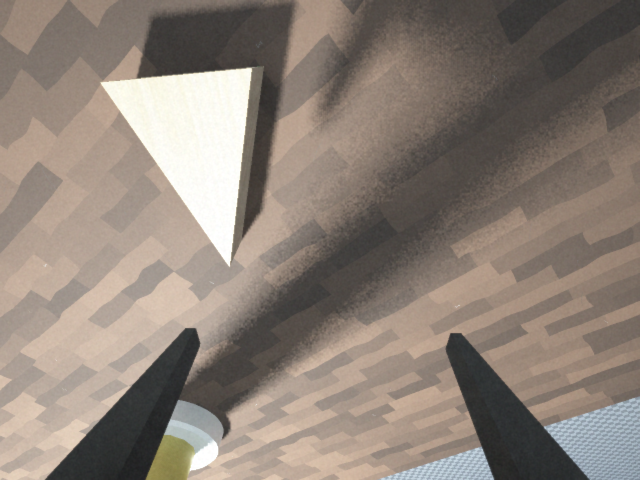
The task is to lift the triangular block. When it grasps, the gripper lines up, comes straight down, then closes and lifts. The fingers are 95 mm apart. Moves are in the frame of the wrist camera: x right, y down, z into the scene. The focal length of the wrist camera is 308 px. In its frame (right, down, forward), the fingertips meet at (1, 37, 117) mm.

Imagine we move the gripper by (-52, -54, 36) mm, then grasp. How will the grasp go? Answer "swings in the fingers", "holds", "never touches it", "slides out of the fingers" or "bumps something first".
holds
